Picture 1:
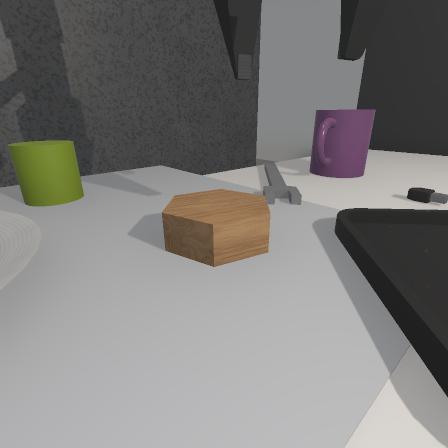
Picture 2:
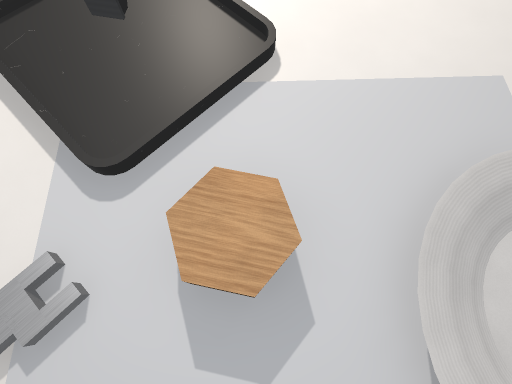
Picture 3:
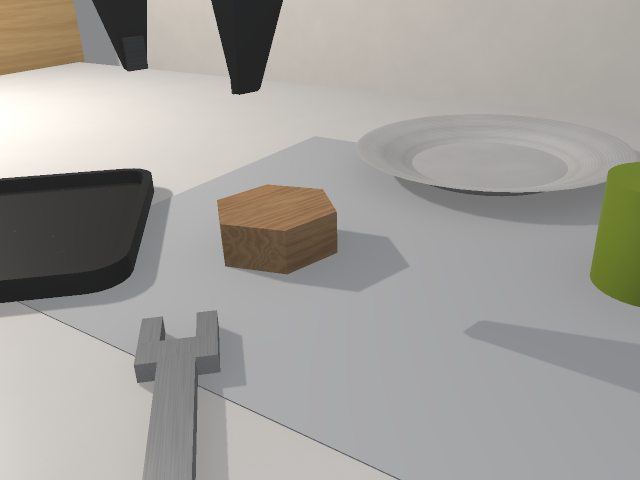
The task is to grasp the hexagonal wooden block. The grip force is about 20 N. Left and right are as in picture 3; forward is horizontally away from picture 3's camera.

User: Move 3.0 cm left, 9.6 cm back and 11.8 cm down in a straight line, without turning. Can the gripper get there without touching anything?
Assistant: No.
